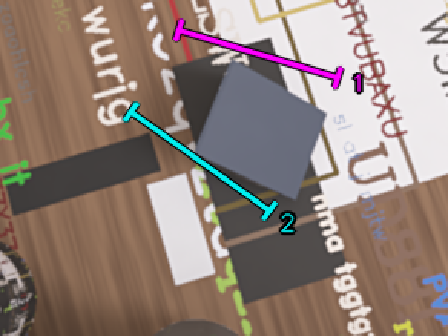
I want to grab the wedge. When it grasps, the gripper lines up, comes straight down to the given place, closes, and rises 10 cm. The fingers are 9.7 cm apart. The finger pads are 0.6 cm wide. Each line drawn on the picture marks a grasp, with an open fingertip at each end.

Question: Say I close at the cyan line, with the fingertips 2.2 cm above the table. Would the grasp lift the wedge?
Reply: No
